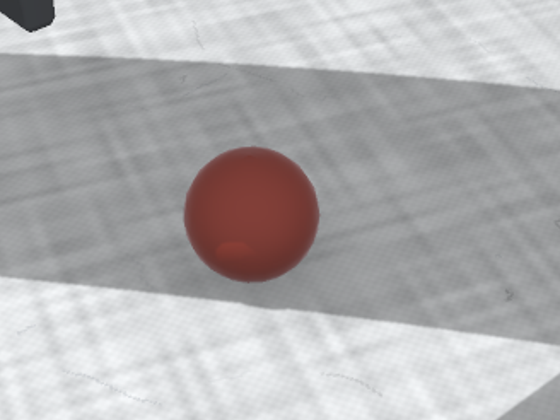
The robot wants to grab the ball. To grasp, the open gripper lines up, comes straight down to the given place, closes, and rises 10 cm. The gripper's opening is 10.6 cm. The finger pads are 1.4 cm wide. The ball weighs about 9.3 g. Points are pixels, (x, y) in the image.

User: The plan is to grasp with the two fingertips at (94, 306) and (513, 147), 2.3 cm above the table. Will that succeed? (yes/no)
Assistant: no
